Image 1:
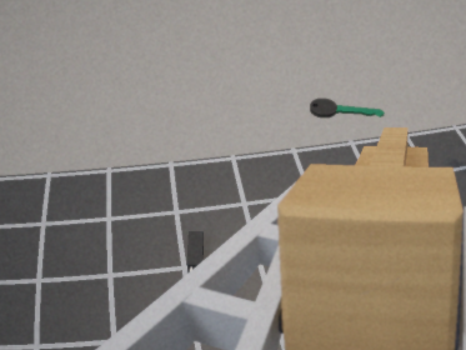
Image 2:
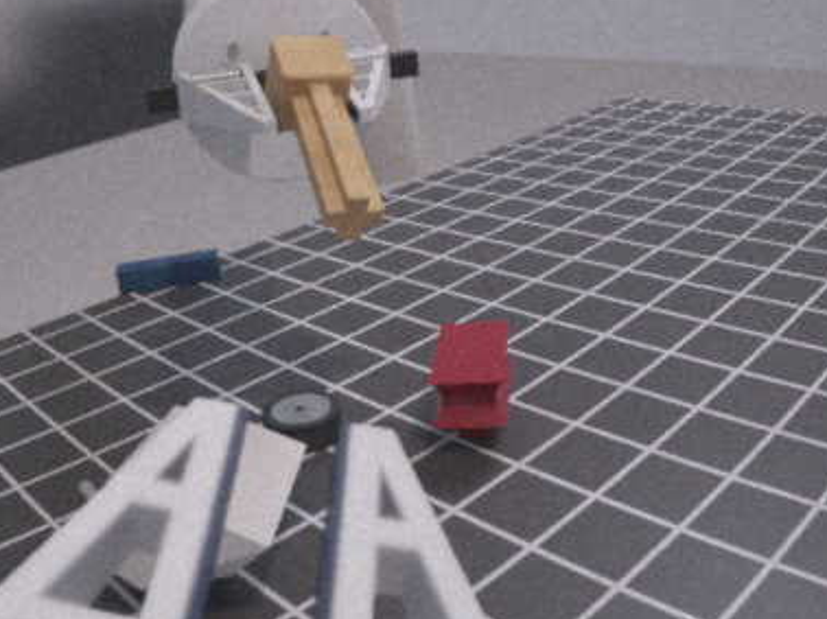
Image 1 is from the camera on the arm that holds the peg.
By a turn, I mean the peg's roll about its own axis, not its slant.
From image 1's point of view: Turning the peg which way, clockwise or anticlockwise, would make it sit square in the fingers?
clockwise
